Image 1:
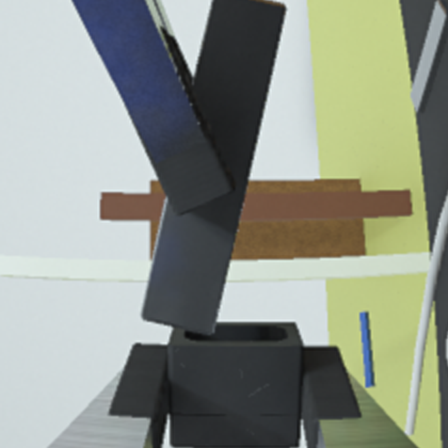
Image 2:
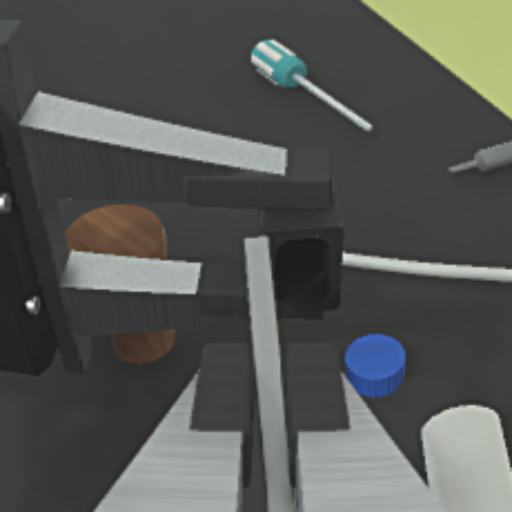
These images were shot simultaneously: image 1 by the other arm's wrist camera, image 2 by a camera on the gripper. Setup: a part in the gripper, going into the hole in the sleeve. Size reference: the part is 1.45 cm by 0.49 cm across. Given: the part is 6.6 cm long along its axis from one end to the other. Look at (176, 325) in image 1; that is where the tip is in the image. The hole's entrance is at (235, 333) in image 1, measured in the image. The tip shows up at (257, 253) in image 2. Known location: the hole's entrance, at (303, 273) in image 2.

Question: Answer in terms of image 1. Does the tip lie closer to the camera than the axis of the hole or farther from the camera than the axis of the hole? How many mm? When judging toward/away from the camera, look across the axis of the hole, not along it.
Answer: 9.7 mm closer

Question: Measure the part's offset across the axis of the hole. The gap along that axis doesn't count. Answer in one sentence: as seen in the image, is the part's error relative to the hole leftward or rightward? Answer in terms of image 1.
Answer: Its error is leftward.

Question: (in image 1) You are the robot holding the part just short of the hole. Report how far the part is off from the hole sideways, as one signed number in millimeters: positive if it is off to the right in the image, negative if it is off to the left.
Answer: -11.9 mm

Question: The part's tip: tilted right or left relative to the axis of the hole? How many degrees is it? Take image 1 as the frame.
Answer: 12° left

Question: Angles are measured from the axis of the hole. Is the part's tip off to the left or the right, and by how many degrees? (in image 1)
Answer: The left, 12°

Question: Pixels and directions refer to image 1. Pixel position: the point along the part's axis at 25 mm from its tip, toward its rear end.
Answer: (204, 203)

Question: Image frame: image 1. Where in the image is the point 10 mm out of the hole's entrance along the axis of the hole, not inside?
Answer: (235, 288)

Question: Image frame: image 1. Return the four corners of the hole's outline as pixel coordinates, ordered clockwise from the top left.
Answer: (185, 324), (284, 325), (289, 341), (181, 341)

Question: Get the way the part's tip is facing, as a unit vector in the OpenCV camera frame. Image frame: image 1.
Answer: [-0.22, 0.97, -0.12]

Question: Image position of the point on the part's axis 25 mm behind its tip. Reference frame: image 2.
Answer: (267, 359)

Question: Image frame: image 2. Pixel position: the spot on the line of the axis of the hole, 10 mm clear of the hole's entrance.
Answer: (308, 305)

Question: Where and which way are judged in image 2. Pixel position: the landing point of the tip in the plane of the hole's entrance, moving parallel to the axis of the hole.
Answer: (256, 239)

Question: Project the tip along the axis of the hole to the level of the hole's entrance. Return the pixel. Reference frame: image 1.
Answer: (176, 347)

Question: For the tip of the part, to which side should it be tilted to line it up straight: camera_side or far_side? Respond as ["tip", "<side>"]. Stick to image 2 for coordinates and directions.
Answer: ["tip", "far_side"]

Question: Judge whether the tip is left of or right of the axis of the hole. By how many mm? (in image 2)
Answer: 9.4 mm left

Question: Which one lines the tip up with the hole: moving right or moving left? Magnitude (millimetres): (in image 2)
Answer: 9.4 mm right
